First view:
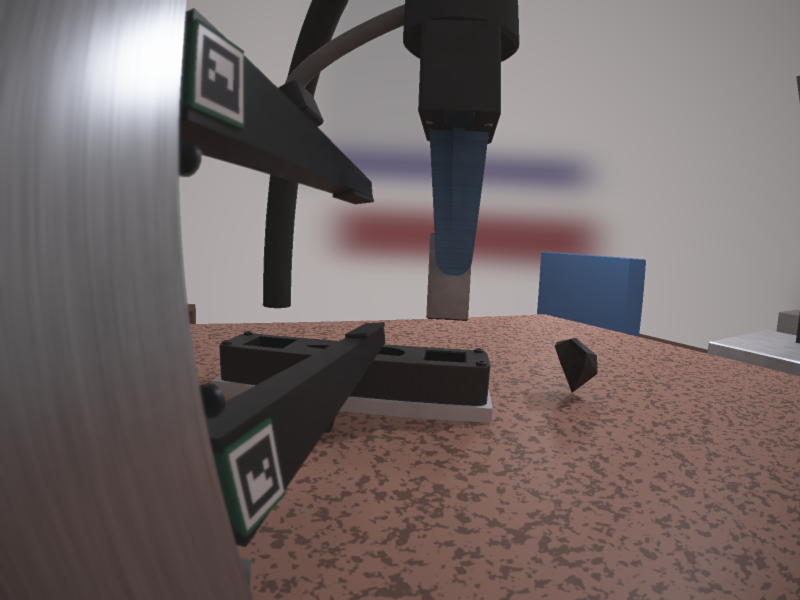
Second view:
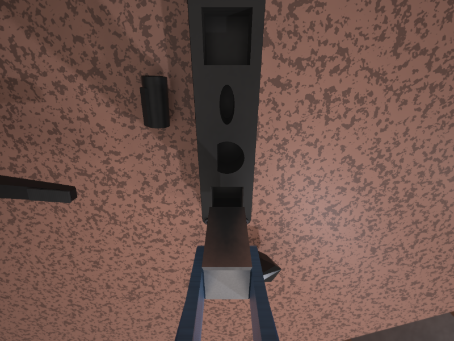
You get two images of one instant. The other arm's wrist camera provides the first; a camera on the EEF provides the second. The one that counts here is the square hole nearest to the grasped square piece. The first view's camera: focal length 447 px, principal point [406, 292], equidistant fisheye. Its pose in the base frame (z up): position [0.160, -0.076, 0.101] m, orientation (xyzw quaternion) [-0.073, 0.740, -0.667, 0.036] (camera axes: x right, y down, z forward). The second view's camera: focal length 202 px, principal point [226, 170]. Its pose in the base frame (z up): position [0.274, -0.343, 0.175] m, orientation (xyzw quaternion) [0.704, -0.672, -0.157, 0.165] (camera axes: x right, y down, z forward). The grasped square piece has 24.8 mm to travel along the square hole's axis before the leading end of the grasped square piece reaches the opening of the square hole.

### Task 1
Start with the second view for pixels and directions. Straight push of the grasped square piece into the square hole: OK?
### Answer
Yes. It's lined up and straight, so push it straight in.

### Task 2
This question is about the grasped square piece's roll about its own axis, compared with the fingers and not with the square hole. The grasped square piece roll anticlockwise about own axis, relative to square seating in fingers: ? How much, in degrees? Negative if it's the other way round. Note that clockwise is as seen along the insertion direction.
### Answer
0
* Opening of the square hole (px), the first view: [445, 355]
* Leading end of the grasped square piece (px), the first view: [447, 316]
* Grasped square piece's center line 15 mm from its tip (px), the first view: [448, 292]
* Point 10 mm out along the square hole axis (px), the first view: [446, 340]
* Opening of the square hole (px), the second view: [227, 200]
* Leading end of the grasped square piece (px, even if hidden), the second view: [227, 219]
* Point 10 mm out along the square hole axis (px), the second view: [227, 207]
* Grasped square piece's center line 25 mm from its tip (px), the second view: [227, 246]
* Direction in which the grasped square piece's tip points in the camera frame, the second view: [0.00, -0.44, 0.90]
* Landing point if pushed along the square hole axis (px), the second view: [227, 200]
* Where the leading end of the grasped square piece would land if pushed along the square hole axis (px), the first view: [445, 355]
